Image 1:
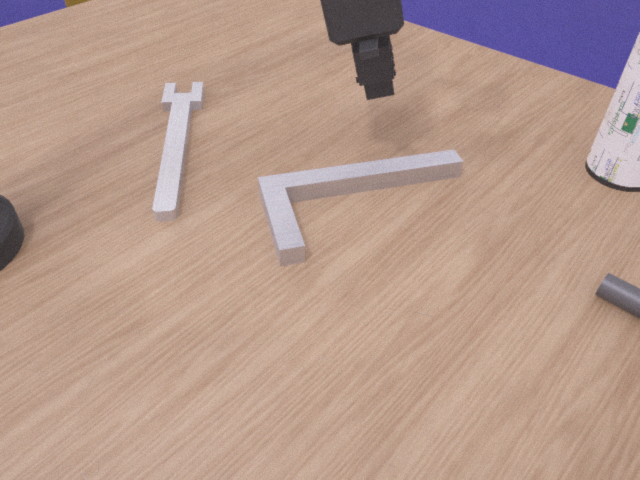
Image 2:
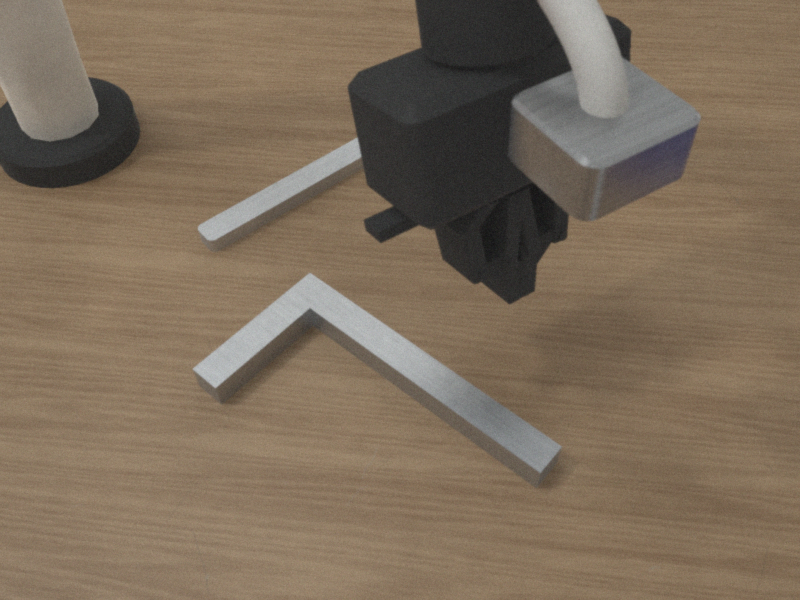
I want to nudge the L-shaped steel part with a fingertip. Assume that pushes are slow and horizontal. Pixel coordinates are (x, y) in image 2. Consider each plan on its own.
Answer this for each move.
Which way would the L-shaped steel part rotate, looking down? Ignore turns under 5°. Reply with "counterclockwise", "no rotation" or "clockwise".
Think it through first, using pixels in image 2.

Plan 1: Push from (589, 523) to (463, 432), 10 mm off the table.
Center of mass: (367, 364)
The line of the push goes through the center of mass.
That leaves almost no lever to turn it.
Answer: no rotation

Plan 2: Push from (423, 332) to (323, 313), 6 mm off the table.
Center of mass: (367, 364)
Looking along the push, its line passes 27 mm right of the center of mass.
Pushing on the right turns it counterclockwise.
Answer: counterclockwise
